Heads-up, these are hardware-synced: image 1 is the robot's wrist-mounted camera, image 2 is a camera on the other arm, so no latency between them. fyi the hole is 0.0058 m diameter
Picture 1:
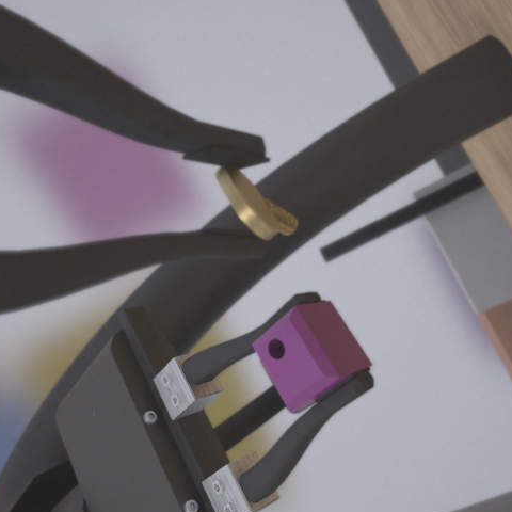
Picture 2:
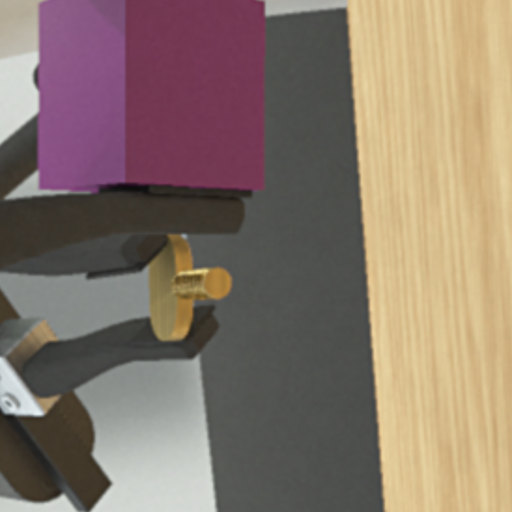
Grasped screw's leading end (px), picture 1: (288, 225)
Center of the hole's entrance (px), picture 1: (276, 349)
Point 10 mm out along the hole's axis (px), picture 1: (252, 355)
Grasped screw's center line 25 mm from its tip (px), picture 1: (234, 192)
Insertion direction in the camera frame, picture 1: [0.67, -0.05, 0.74]
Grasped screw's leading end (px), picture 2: (217, 283)
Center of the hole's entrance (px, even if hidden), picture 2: (89, 142)
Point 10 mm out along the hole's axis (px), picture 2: (49, 148)
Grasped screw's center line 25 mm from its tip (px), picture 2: (159, 287)
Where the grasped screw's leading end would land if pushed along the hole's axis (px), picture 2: (257, 285)
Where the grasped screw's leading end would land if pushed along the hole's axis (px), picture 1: (309, 226)
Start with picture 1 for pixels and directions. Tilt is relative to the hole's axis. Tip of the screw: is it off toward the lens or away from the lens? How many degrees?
Away from the lens, 12°
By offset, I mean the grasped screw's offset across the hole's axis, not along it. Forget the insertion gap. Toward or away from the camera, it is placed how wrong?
Too much toward the camera
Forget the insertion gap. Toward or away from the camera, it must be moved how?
Away from the camera
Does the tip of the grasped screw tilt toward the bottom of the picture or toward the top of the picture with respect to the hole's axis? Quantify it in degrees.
Down, 12°
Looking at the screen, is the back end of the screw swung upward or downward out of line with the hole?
upward
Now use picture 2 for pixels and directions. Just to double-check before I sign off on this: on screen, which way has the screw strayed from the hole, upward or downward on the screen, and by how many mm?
Downward, 20 mm
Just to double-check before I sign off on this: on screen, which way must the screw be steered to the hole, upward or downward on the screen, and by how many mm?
Upward, 20 mm
